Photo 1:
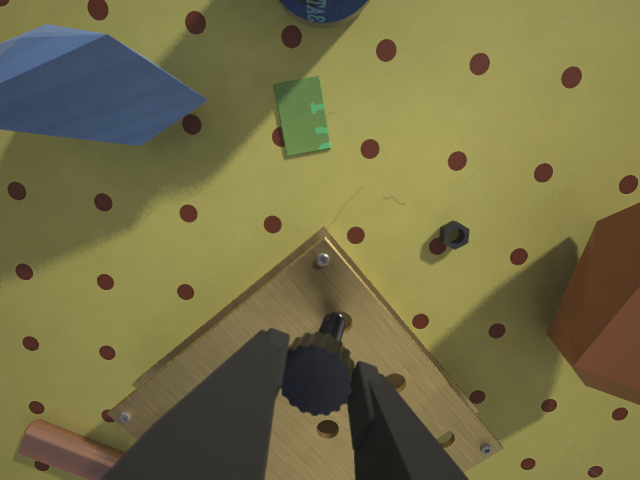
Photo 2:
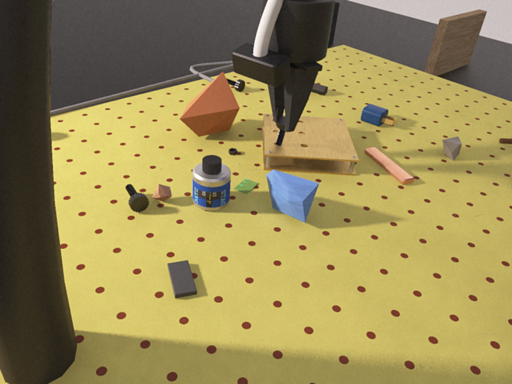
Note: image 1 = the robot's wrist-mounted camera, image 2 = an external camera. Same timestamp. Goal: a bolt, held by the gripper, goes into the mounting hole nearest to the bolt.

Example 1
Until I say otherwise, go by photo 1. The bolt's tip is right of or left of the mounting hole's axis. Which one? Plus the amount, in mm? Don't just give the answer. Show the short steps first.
Tip at (334, 322), mounting hole at (340, 322)
Gap along the axis ≈ 0.9 mm
Pushed straight in, it lands at (334, 320)
Its miss has a component of 5.5 px left
Scale that way ≈ 2.78 px/mm
Offset = 5.5 / 2.78 = 2.0 mm
=> left, 2.0 mm
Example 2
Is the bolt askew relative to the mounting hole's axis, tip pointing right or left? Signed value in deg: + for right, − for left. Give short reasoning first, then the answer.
Tip at (334, 322)
30 mm back along its center line: (316, 370)
If it were straight, that would be at (340, 379)
The difference has a component of 22.7 px left
At about 3.86 px/mm, that's 22.7 / 3.86 = 5.9 mm
Its back end leans asin(5.9 / 30) = 11° that way, so its tip points right
=> 11
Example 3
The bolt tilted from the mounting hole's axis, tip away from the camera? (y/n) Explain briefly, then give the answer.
Tip at (334, 322)
30 mm back along its center line: (316, 370)
If it were straight, that would be at (340, 379)
The difference has a component of 9.0 px towards the camera
At about 3.39 px/mm, that's 9.0 / 3.39 = 2.7 mm
Its back end leans asin(2.7 / 30) = 5° that way, so its tip points away from the camera
=> yes
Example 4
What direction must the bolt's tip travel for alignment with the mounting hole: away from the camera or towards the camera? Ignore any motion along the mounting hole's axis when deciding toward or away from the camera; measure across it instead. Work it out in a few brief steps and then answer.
Photo 1: tip at (334, 322), mounting hole at (340, 322)
Photo 2: tip at (278, 144), mounting hole at (277, 143)
Let g be the gap along the axis, d the offset away from photo 1's camera, and s the offset to the right in photo 1
s ≈ -2.0 mm
In photo 1 it looks -0.5 mm out along the axis: 0.48 g + 0.88 d + 0.02 s = -0.5
In photo 2 it looks 0.0 mm out along the axis: 0.88 g + 0.42 d + 0.21 s = 0.0
Solving: g = 1.0 mm, d = -1.1 mm
=> away
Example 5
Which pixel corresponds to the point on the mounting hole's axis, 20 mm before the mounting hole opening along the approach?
(345, 356)
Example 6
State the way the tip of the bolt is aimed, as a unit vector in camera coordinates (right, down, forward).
[0.21, -0.16, 0.96]
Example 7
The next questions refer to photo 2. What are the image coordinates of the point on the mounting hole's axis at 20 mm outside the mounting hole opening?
(279, 129)
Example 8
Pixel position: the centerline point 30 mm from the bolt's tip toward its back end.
(284, 124)
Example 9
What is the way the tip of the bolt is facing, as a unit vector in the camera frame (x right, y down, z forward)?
[-0.19, 0.69, 0.70]
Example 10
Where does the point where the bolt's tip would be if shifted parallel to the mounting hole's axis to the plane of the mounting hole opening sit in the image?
(278, 144)
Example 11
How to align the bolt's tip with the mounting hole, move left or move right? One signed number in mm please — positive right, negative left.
-1.3
